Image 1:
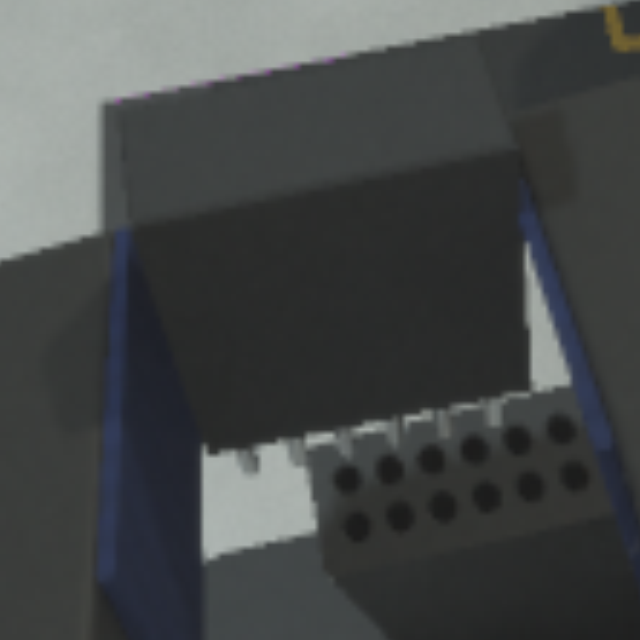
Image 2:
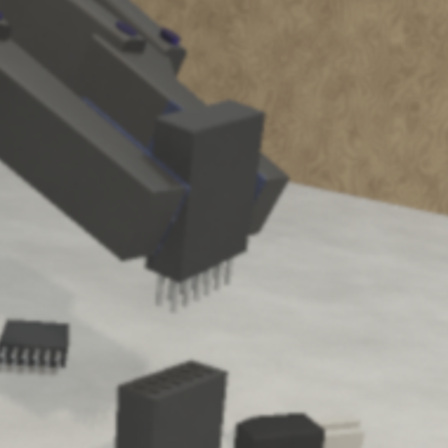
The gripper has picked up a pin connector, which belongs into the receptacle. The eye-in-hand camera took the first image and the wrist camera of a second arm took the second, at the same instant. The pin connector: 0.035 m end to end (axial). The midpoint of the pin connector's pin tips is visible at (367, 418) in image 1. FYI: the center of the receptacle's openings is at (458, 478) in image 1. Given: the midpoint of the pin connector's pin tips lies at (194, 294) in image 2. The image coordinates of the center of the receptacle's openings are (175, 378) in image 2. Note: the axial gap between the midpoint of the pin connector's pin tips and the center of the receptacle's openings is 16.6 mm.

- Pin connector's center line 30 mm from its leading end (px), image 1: (319, 173)
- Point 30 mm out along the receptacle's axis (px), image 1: (380, 344)
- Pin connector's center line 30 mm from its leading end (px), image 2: (210, 140)
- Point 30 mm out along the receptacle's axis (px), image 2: (186, 226)
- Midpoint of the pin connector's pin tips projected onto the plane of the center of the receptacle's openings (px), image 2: (187, 374)
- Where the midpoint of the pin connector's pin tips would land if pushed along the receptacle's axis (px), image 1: (411, 484)

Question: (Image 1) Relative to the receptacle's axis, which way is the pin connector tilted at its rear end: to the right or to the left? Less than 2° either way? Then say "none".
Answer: Right

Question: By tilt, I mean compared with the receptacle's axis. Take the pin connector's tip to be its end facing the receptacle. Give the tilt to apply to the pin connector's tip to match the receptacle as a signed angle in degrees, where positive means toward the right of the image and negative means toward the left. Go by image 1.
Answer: +7.4°

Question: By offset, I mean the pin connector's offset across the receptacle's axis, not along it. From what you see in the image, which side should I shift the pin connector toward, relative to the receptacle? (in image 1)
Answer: The right

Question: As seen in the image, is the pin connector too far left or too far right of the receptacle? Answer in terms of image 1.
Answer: Too far left

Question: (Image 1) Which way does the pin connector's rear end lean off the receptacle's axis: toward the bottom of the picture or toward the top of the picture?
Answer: Up

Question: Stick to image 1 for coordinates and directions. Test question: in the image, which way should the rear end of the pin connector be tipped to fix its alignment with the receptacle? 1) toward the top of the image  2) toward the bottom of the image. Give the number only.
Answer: 2

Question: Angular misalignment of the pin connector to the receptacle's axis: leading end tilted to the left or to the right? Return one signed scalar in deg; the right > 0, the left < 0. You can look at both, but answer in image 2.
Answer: -1.4

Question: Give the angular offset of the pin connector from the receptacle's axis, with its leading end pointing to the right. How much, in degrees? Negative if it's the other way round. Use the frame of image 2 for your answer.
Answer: -1.4

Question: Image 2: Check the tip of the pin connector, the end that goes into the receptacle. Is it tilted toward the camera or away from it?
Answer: Away from it

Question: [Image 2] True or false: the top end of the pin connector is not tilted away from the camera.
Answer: True
